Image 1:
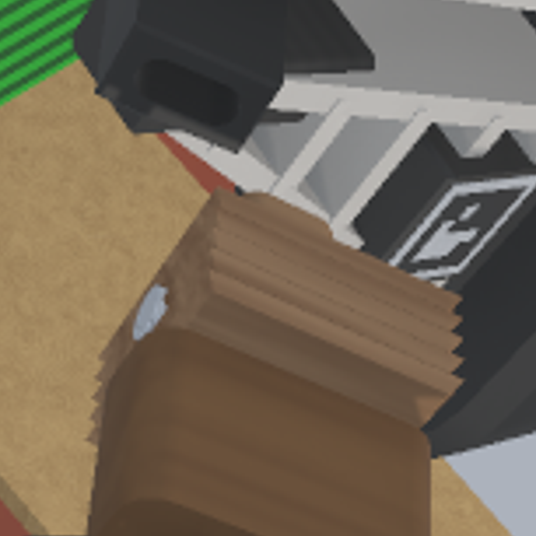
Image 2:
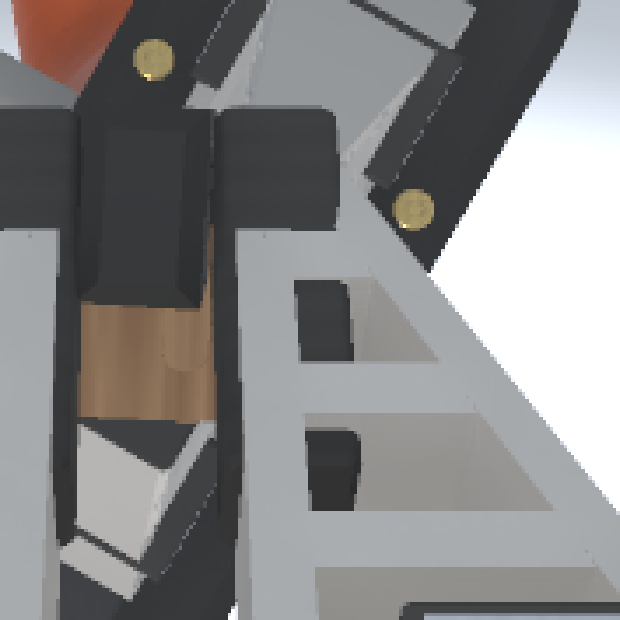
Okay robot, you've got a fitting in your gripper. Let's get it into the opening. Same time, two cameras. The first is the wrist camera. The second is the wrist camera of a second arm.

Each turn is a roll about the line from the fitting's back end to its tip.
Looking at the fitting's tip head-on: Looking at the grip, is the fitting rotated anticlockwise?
yes
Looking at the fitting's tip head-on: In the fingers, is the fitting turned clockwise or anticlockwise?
anticlockwise
